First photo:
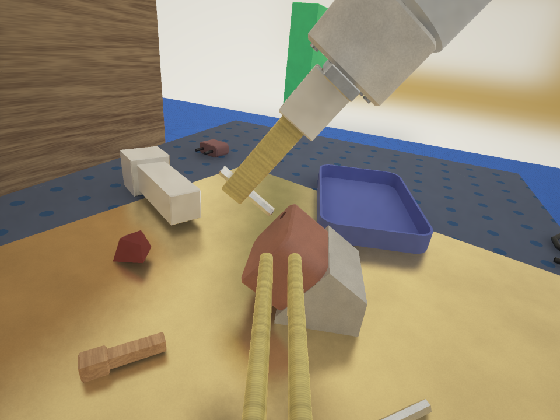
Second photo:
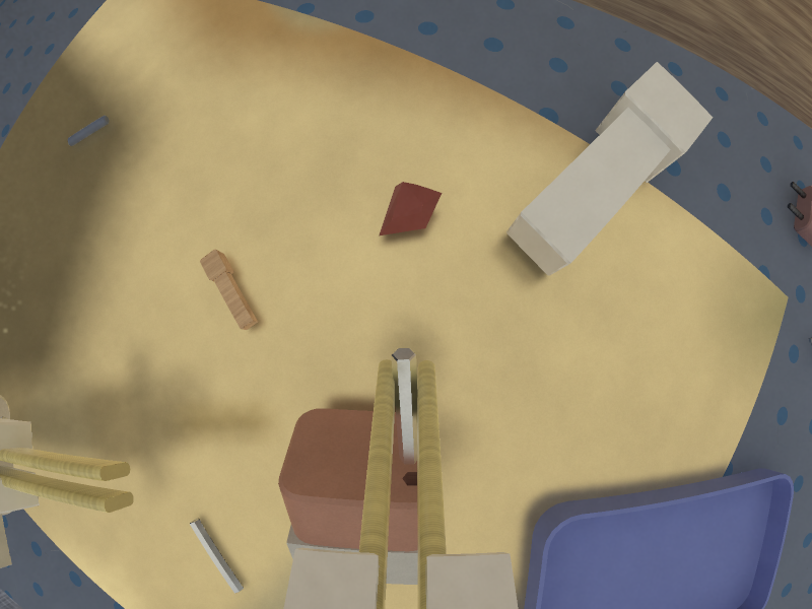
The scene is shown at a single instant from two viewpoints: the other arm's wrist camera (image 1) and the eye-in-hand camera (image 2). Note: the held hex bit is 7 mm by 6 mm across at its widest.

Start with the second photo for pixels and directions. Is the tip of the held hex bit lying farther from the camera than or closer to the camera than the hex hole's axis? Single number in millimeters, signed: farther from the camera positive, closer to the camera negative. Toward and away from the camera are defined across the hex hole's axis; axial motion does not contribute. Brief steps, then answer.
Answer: The second photo: tip at (409, 458), hex hole at (412, 478)
The first photo: tip at (271, 212), hex hole at (282, 215)
Let g be the gap along the axis, d the offset away from the second photo's camera, and s the offset to the right in the second photo
s ≈ -1.3 mm
In the second photo it looks 7.2 mm out along the axis: 0.61 g + 0.79 d + 0.01 s = 7.2
In the first photo it looks 7.4 mm out along the axis: 0.97 g + 0.1 d + 0.2 s = 7.4
Solving: g = 7.6 mm, d = 3.3 mm
Final answer: +3.3
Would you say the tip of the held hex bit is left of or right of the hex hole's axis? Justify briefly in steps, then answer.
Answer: Tip at (409, 458), hex hole at (412, 478)
Gap along the axis ≈ 7.5 mm
Pushed straight in, it lands at (409, 471)
Its miss has a component of 3.7 px left
Scale that way ≈ 2.82 px/mm
Offset = 3.7 / 2.82 = 1.3 mm
Final answer: left
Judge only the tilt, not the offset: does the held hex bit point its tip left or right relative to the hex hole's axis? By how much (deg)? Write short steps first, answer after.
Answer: Tip at (409, 458)
30 mm back along its center line: (405, 396)
If it were straight, that would be at (411, 393)
The difference has a component of 5.5 px left
At about 3.33 px/mm, that's 5.5 / 3.33 = 1.7 mm
Its rear end leans asin(1.7 / 30) = 3° that way, so its tip points right
Final answer: 3° right
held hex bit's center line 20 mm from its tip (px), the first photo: (250, 194)
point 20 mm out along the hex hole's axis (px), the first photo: (261, 197)
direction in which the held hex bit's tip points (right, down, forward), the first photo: [0.73, 0.63, 0.27]
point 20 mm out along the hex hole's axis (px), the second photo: (414, 441)
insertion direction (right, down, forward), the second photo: [-0.02, 0.88, 0.48]
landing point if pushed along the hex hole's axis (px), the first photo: (279, 219)
